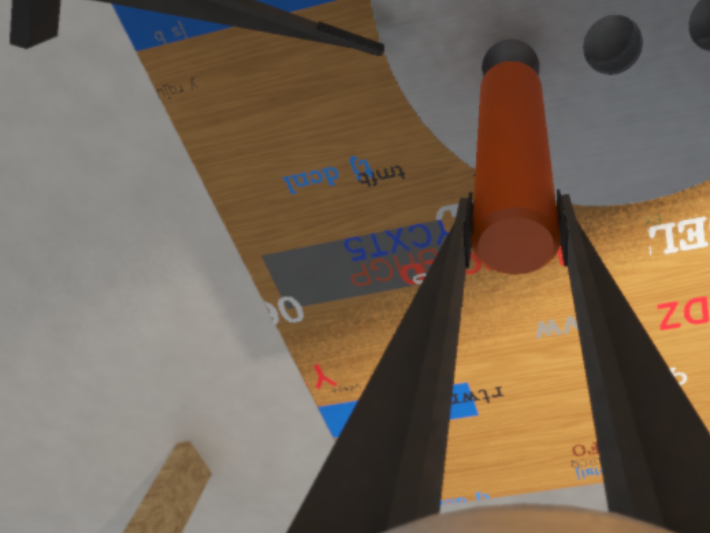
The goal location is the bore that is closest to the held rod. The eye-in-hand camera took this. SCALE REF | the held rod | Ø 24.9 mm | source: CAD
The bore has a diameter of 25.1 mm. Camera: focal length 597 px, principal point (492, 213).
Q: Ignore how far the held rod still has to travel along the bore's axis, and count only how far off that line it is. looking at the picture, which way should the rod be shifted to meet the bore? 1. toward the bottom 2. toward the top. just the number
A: 2
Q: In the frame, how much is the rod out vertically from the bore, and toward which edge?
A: 2.8 mm, toward the bottom edge
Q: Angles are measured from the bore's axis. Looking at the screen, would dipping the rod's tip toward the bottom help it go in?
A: Yes
